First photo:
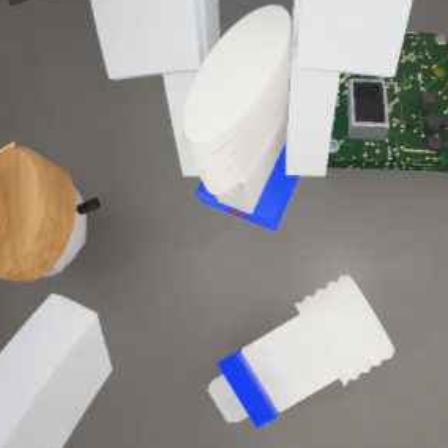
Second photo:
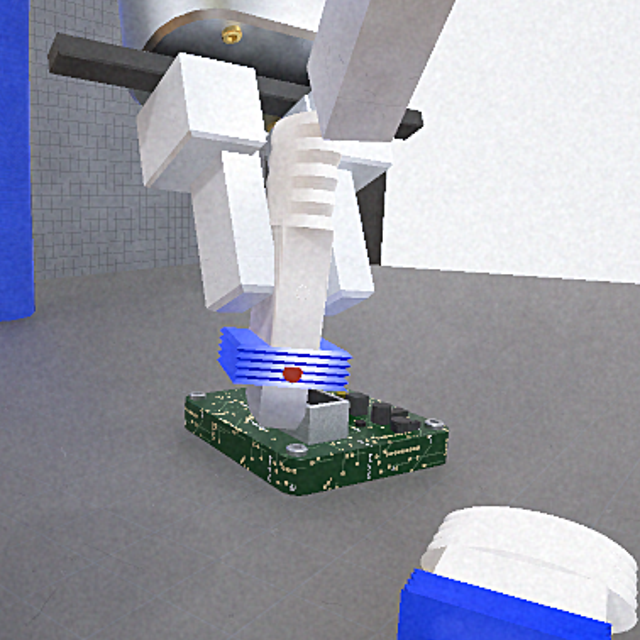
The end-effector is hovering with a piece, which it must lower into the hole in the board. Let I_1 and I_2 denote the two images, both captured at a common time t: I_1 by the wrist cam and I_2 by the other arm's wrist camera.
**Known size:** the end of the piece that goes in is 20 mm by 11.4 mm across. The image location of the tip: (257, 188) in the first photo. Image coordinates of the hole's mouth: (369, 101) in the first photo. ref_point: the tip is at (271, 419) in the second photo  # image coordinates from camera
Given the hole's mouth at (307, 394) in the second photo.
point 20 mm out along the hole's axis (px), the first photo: (375, 75)
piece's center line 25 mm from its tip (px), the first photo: (253, 162)
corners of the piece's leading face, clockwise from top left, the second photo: (249, 410), (282, 413), (296, 429), (260, 427)
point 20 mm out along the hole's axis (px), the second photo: (310, 338)
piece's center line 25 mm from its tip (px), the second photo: (283, 325)
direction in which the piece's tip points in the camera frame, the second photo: [-0.09, 0.98, 0.17]
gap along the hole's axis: 11 mm
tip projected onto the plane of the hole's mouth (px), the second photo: (270, 457)
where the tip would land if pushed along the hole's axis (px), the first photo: (261, 197)
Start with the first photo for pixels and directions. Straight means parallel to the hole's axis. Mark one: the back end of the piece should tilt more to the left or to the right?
left
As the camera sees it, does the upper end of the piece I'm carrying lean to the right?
Yes
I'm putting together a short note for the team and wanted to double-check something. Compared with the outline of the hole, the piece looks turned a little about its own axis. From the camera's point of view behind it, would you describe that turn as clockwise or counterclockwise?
Clockwise
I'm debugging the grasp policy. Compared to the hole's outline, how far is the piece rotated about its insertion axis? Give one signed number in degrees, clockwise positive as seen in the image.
22°
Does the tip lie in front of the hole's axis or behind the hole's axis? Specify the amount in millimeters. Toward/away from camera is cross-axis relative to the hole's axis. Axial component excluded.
45 mm in front
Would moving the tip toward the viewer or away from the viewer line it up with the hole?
away
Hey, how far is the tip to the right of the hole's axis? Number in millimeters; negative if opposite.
-45
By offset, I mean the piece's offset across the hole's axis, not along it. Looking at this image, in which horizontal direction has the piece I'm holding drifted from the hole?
To the left.
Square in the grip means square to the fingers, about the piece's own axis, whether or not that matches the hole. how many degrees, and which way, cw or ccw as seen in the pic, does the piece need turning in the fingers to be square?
22° ccw
